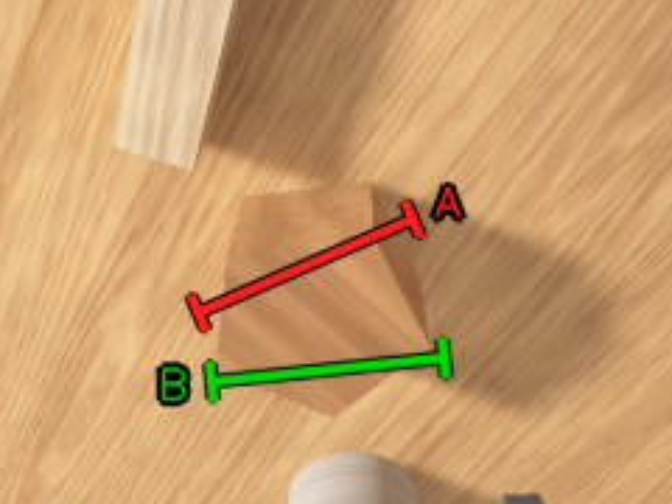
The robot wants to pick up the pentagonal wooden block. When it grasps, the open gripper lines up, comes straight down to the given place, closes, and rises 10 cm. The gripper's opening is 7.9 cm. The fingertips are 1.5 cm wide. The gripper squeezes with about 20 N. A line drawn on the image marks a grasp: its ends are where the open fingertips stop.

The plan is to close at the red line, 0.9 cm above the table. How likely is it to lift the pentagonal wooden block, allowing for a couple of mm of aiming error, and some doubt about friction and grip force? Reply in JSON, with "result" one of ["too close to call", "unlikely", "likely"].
{"result": "likely"}
